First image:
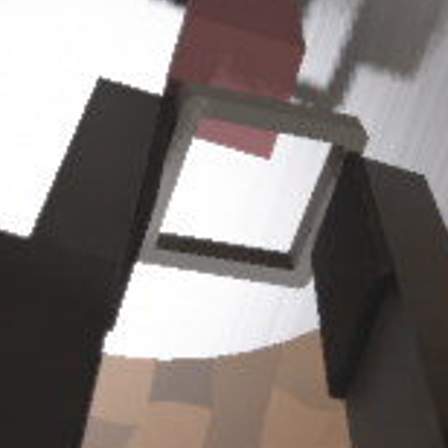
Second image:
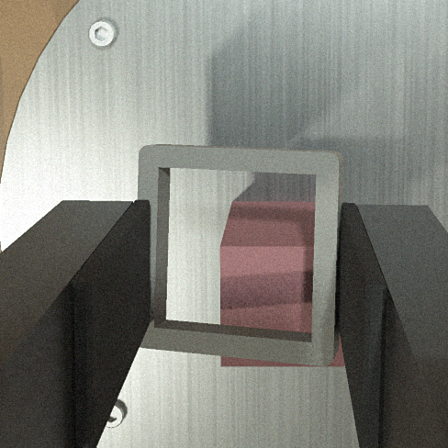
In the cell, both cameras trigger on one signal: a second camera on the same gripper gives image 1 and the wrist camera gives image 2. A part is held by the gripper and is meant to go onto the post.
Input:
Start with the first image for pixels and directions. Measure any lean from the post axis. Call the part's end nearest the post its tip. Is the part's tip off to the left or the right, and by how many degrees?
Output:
The left, 10.9°
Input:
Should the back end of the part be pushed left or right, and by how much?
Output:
Left, 10.9°
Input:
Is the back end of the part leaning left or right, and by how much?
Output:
Right, 10.9°
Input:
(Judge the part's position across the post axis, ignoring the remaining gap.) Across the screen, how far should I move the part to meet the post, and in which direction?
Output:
2.5 mm to the left
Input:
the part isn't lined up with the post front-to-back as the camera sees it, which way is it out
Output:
back, away from the camera
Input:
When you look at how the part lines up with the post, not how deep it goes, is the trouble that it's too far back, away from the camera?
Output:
Yes
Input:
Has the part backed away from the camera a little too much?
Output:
Yes
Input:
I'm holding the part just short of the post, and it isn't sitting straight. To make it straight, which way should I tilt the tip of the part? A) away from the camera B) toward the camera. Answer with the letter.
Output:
A
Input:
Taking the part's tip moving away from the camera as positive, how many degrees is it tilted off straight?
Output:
-10.4°
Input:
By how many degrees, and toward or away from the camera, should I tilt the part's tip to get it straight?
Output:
10.4 degrees, away from the camera.
